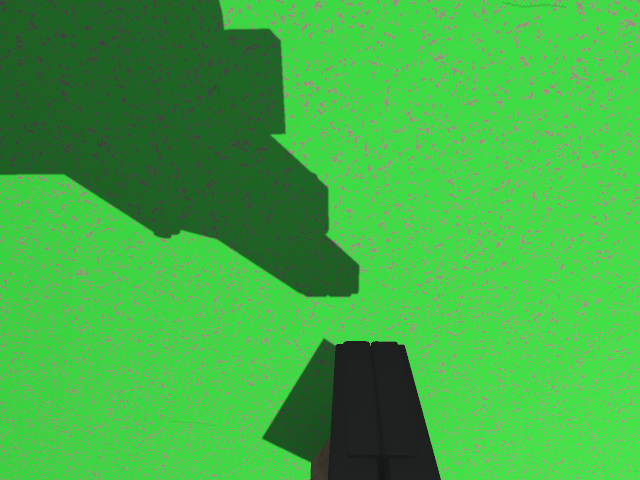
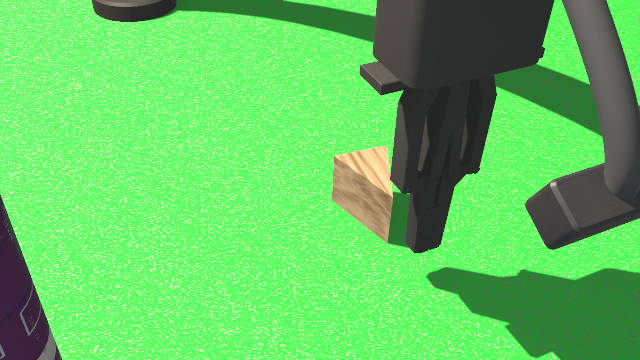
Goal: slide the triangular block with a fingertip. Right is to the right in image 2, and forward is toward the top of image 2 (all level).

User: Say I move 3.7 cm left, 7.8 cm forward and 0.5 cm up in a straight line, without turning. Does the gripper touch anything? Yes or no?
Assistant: Yes
